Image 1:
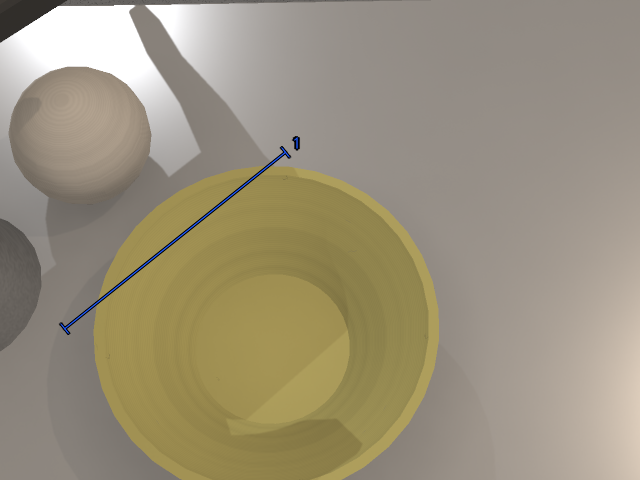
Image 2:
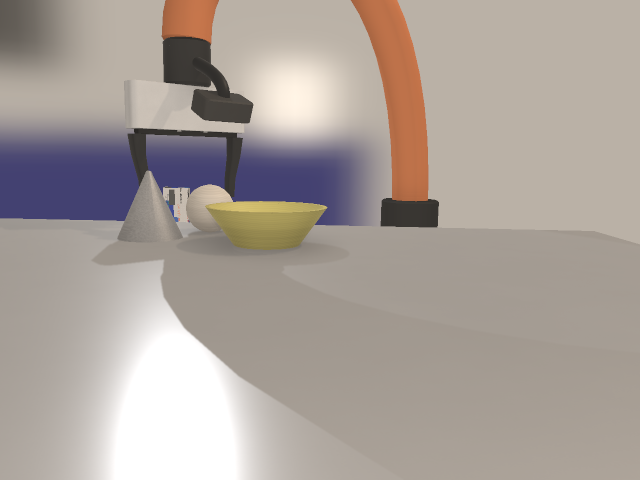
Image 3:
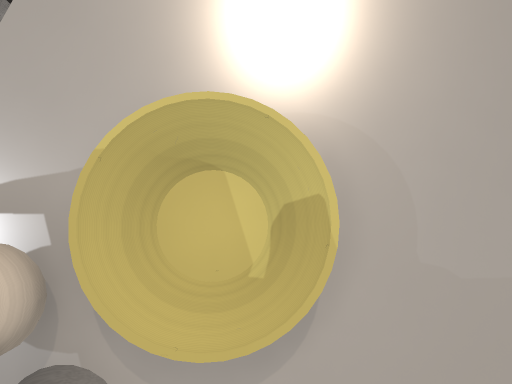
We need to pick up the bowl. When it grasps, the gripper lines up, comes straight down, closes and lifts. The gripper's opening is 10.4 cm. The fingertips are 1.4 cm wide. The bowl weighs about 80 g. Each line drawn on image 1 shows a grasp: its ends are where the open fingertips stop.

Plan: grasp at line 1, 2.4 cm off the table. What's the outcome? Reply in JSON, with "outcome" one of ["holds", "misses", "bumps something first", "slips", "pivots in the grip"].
{"outcome": "slips"}
